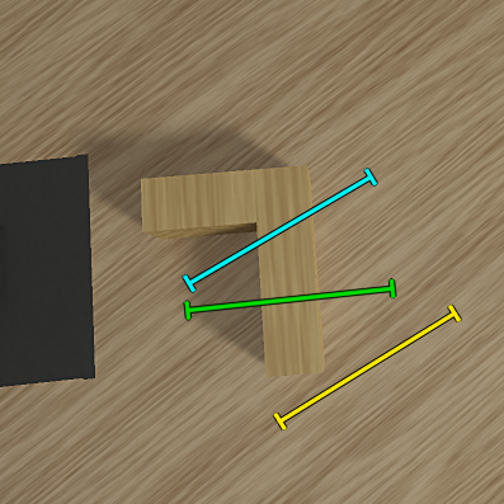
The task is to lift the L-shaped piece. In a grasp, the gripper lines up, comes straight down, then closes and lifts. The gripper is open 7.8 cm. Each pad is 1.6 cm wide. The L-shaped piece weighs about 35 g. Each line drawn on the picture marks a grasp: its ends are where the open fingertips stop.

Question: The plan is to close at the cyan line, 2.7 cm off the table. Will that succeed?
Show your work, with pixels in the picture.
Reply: Open fingertips: [189, 283] and [370, 177]
Way in: clear.
Between the pads: nothing. They close 0.3 cm short of it.
Answer: No
